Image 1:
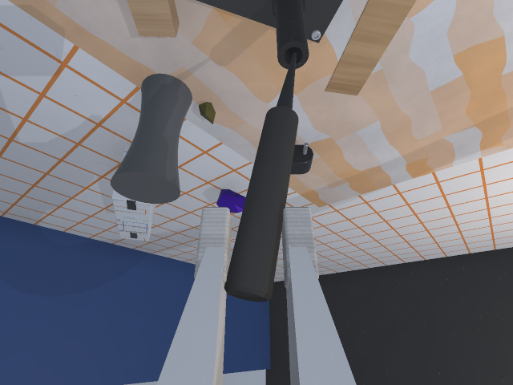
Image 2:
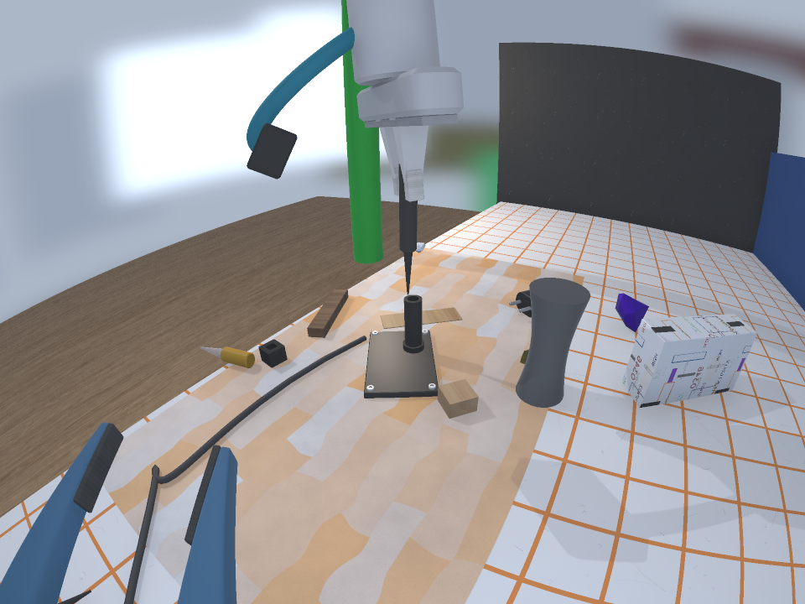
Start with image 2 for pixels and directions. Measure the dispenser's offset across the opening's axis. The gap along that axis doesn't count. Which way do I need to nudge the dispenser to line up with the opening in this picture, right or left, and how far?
Right, 4.6 mm
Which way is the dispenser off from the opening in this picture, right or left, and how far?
Left, 4.6 mm
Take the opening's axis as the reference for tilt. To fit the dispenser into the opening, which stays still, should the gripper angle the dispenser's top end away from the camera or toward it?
Angle the top end 11 degrees away from the camera.
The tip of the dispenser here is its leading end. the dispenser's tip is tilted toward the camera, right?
no
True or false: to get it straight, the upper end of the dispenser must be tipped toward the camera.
False
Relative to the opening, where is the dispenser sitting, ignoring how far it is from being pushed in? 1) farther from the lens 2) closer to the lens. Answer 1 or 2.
2
